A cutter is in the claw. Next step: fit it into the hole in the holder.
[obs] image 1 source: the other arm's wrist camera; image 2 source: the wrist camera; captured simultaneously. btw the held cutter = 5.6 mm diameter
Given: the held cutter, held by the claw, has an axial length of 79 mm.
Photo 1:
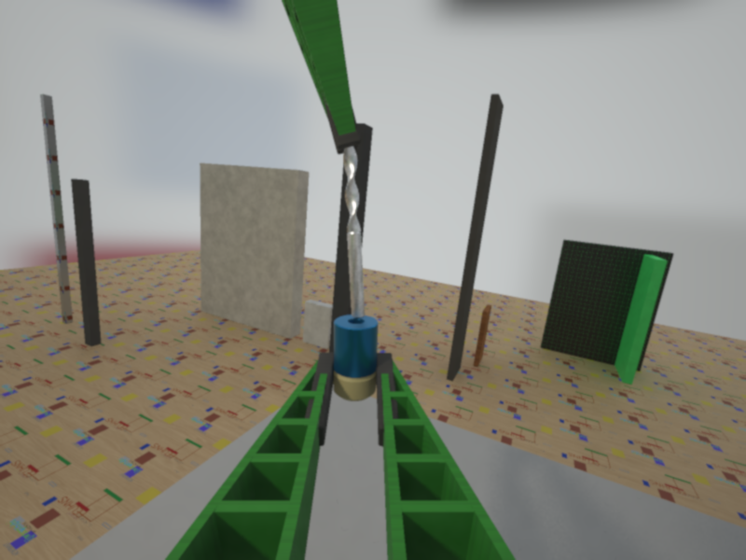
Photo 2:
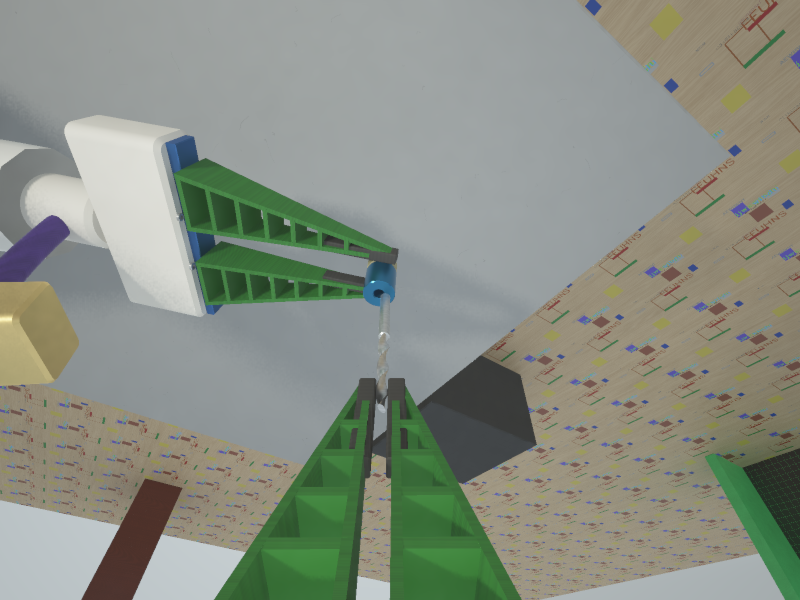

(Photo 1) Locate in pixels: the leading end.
(358, 316)
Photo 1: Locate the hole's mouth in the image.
(356, 321)
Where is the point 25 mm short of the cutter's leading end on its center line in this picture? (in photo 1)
(355, 257)
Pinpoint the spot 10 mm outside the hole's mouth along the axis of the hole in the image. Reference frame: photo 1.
(356, 297)
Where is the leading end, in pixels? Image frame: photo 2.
(385, 296)
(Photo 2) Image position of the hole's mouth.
(378, 294)
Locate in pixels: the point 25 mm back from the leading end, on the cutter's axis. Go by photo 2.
(384, 324)
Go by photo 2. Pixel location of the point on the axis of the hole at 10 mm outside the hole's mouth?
(377, 305)
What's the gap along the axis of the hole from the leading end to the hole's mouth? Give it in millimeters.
1 mm
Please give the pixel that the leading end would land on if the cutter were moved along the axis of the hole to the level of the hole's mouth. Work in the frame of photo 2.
(385, 296)
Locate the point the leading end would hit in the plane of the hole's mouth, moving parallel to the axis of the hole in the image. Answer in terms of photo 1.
(358, 318)
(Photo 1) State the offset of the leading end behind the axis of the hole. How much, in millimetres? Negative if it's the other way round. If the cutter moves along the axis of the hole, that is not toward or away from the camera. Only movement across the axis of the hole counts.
4
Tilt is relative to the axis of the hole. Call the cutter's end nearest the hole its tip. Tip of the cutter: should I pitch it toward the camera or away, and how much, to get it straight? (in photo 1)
Away, 2°
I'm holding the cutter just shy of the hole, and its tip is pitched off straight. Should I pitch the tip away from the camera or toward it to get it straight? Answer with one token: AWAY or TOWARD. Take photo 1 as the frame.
AWAY
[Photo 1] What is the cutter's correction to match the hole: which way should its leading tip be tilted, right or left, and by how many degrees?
Left, 4 degrees
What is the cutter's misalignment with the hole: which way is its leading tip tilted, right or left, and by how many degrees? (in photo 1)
Right, 4 degrees
